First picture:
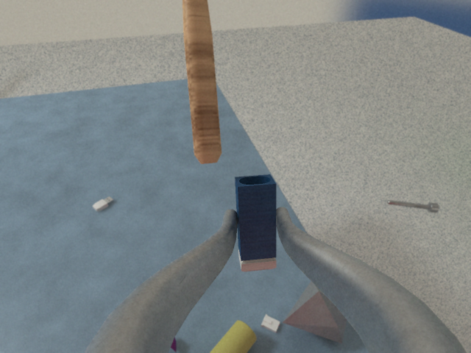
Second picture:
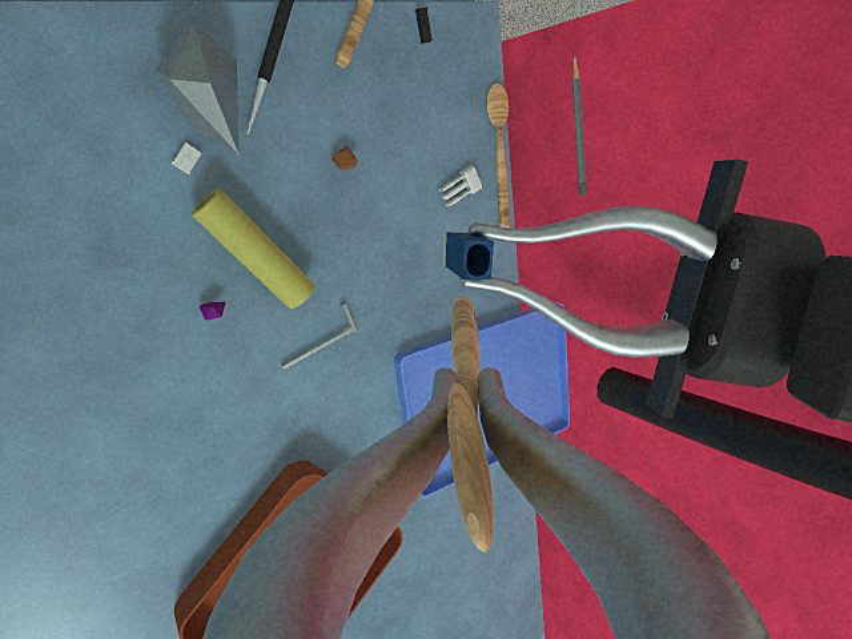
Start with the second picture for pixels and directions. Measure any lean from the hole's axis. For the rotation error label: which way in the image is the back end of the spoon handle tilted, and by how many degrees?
Left, 13.0°
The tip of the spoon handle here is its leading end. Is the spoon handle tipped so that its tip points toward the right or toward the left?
Its tip points toward the right.
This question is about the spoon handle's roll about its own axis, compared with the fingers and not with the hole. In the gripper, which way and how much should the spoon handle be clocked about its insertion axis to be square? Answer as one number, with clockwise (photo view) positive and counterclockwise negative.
13.0°
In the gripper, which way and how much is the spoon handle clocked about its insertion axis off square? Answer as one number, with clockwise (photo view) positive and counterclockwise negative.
-13.0°
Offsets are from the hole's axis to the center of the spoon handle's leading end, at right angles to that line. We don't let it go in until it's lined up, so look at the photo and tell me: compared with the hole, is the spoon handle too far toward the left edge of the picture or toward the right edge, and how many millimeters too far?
Toward the left edge, 7.7 mm
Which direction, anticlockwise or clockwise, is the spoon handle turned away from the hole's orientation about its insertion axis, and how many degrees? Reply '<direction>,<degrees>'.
anticlockwise,17.0
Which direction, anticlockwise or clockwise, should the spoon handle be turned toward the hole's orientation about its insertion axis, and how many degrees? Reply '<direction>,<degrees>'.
clockwise,17.0
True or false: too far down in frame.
True
